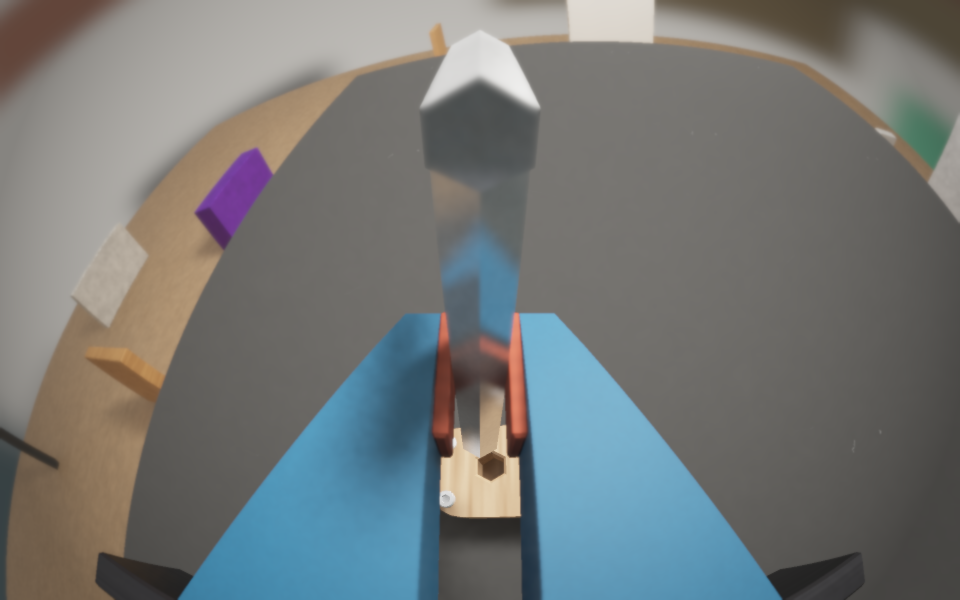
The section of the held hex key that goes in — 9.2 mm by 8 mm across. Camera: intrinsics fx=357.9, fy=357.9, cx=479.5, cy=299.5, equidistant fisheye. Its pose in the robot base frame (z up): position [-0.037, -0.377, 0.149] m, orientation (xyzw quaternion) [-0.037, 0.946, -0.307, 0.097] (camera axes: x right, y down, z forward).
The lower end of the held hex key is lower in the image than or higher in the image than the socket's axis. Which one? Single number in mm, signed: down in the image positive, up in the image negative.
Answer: -2
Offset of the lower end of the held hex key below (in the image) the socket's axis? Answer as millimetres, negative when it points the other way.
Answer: -2
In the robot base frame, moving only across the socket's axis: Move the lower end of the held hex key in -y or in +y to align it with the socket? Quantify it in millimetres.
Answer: +y, 2 mm
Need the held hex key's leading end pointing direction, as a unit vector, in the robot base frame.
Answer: [0.15, 0.10, -0.98]
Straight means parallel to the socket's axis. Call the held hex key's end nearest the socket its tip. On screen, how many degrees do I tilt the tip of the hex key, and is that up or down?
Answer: 4.5°, up
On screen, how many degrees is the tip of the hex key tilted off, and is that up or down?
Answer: 4.5°, down
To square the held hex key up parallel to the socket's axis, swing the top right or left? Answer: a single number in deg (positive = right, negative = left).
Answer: -9.2
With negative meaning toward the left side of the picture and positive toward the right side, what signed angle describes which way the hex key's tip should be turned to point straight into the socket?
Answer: +9.2°
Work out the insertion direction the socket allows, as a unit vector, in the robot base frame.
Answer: [0.00, 0.00, -1.00]
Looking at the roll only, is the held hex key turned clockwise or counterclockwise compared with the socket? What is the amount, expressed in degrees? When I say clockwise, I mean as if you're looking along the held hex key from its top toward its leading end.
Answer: Counterclockwise, 0.5 degrees
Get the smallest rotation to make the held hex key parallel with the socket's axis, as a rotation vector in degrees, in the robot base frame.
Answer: [-6, 9, 0]
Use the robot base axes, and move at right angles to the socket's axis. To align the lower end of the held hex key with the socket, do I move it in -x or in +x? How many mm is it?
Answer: +x, 1 mm
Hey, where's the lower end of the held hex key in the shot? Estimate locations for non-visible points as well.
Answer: [480, 440]
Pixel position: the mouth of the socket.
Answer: [490, 466]
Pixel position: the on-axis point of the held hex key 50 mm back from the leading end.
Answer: [480, 309]
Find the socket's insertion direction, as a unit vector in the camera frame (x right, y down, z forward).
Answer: [0.16, 0.59, 0.79]
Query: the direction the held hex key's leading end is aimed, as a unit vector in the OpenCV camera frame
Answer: [0.00, 0.66, 0.75]
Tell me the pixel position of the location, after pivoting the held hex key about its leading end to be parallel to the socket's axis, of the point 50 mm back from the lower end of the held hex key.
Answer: [413, 338]
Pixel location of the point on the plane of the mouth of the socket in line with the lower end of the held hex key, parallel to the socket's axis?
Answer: [493, 460]
